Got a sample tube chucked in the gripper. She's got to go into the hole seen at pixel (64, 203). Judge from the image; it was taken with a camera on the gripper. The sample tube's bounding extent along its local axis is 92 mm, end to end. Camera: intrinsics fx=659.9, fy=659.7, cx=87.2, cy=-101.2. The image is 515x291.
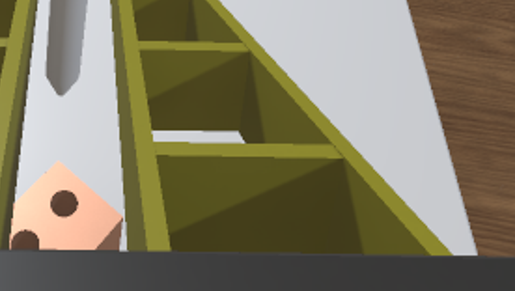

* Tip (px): (60, 92)
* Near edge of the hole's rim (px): (64, 217)
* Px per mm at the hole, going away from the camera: 2.4
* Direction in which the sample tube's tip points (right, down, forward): [-0.08, 0.82, 0.57]
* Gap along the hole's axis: 87 mm
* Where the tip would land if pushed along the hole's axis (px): (60, 225)
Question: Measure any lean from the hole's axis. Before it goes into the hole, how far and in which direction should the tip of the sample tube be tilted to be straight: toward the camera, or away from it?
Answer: 3° away from the camera
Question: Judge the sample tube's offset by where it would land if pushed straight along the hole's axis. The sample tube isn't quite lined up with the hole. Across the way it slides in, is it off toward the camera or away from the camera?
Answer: toward
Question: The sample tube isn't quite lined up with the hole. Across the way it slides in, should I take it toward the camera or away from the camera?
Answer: away
